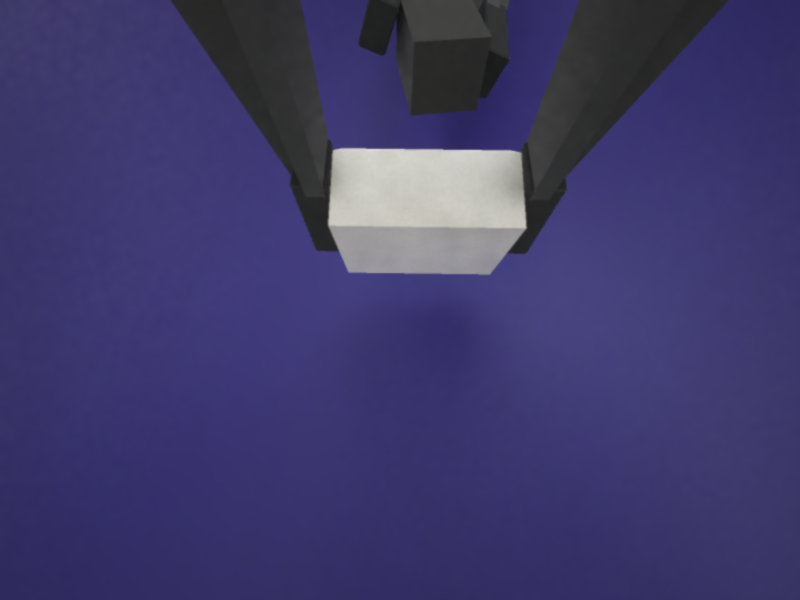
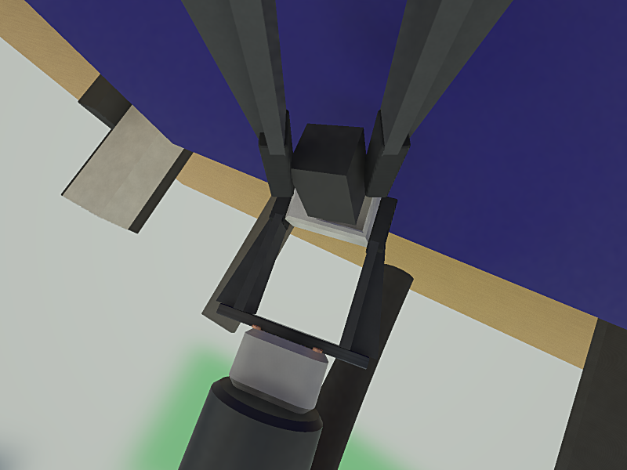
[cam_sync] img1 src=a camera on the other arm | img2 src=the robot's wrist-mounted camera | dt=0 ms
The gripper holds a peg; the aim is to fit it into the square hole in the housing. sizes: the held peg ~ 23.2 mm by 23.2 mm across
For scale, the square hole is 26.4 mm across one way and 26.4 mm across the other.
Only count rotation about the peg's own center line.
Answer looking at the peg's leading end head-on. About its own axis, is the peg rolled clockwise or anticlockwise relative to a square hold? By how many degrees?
Anticlockwise, 19°
